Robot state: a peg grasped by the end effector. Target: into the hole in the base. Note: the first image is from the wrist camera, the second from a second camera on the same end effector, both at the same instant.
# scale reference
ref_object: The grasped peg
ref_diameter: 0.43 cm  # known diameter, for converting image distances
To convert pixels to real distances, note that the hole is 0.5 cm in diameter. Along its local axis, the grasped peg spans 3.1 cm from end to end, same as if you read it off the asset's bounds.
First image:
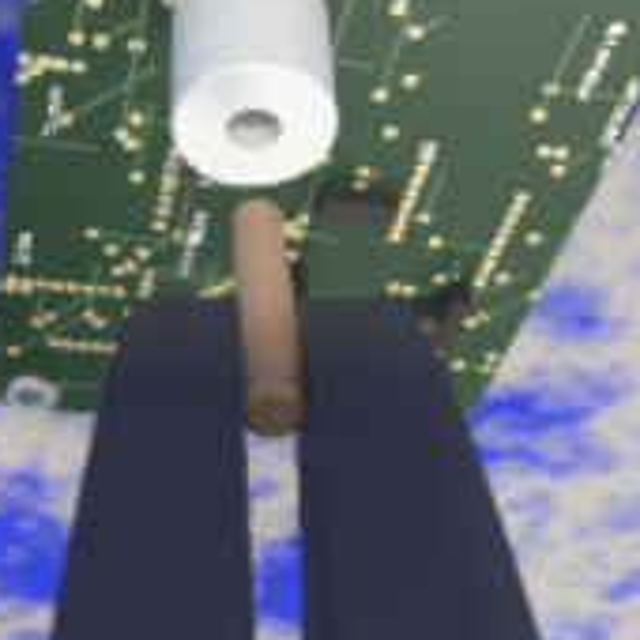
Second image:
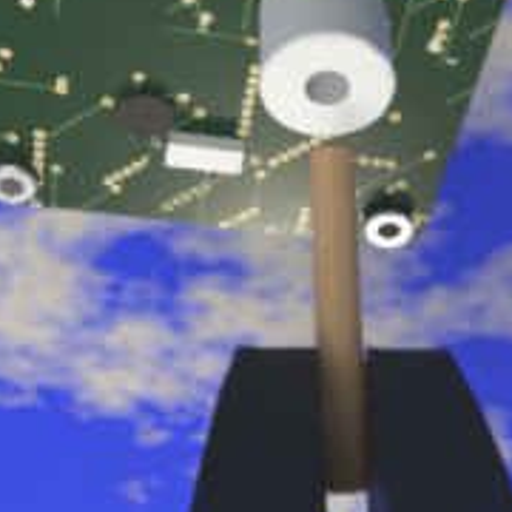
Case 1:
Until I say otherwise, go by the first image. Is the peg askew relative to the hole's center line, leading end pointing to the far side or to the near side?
Far side
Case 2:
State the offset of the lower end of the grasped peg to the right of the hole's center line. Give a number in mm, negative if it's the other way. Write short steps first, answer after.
Leading end at [257, 220], hole at [254, 129]
Gap along the axis ≈ 10.2 mm
Pushed straight in, it lands at [253, 135]
Its miss has a component of 0.8 px left
Scale that way ≈ 11.43 px/mm
Offset = 0.8 / 11.43 = 0.1 mm
Answer: -0.1
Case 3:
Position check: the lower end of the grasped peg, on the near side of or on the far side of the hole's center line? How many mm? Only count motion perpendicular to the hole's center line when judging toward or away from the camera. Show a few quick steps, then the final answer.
The first image: leading end at [257, 220], hole at [254, 129]
The second image: leading end at [331, 149], hole at [327, 88]
Let g be the gap along the axis, d the offset away from the first image's camera, and s the offset to the right in the first image
s ≈ -0.1 mm
In the first image it looks 7.5 mm out along the axis: 0.69 g + 0.73 d = 7.5
In the second image it looks 6.1 mm out along the axis: 0.65 g - 0.76 d = 6.1
Solving: g = 10.2 mm, d = 0.7 mm
Answer: Far side, 0.7 mm
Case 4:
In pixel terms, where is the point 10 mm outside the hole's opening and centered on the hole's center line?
[257, 213]
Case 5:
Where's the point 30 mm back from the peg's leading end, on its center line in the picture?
[272, 406]
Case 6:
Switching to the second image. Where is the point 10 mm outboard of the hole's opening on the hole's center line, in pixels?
[331, 153]
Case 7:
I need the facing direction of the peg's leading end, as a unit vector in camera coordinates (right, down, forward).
[-0.01, -0.86, 0.52]
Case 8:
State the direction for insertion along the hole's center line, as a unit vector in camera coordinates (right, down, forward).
[0.01, -0.59, 0.81]
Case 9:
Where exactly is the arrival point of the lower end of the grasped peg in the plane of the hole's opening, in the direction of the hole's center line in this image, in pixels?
[327, 83]
